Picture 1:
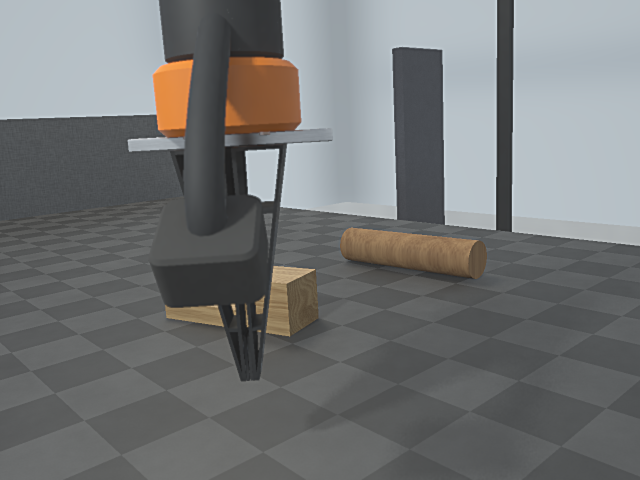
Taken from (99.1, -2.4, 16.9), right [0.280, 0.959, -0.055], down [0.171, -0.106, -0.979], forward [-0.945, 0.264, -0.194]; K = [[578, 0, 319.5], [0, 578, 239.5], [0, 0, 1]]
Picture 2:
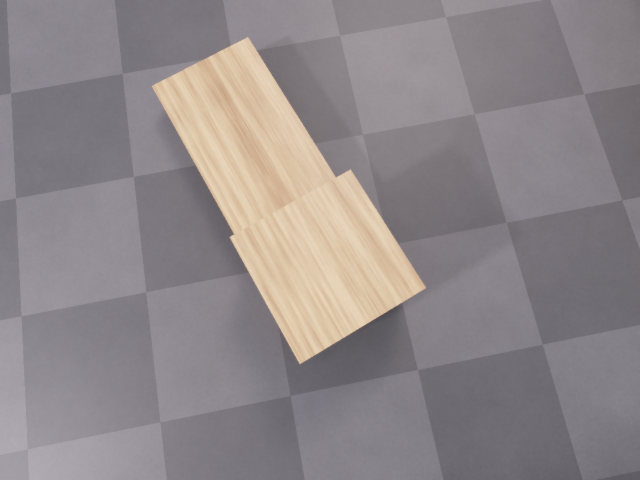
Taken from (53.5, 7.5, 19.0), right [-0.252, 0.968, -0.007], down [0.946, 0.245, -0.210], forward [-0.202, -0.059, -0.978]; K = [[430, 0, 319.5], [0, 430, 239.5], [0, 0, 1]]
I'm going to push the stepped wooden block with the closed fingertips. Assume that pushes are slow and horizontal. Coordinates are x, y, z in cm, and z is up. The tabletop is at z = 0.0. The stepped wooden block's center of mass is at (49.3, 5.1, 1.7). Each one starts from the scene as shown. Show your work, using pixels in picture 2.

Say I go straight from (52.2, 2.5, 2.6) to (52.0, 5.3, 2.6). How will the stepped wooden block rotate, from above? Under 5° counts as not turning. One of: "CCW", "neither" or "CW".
Center of mass: (292, 216)
Path: (208, 265) to (278, 277)
Looking along the push, its line passes 2.7 cm right of the center of mass.
Pushing on the right turns it counterclockwise.
Answer: CCW

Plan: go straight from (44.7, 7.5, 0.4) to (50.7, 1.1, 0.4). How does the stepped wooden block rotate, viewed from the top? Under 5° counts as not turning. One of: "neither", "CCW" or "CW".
Center of mass: (292, 216)
Path: (370, 145) to (200, 233)
Looking along the push, its line passes 1.6 cm right of the center of mass.
Pushing on the right turns it counterclockwise.
Answer: CCW

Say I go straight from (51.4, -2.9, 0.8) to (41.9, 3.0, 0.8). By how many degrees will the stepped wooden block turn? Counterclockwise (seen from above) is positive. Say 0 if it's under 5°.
Center of mass: (292, 216)
Path: (107, 224) to (292, 66)
Looking along the push, its line passes 5.6 cm left of the center of mass.
Pushing on the left turns it clockwise.
Answer: -41

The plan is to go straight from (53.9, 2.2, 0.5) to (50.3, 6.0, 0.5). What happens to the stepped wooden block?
Center of mass: (292, 216)
Path: (201, 310) to (308, 250)
Looking along the push, its line passes 1.4 cm right of the center of mass.
Pushing on the right turns it counterclockwise.
Answer: It slides, and turns counterclockwise by about 25° (seen from above).

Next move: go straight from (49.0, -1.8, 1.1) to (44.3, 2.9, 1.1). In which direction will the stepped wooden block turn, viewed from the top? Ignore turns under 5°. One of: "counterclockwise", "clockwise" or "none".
Center of mass: (292, 216)
Path: (145, 176) to (277, 106)
Looking along the push, its line passes 5.1 cm left of the center of mass.
Pushing on the left turns it clockwise.
Answer: clockwise
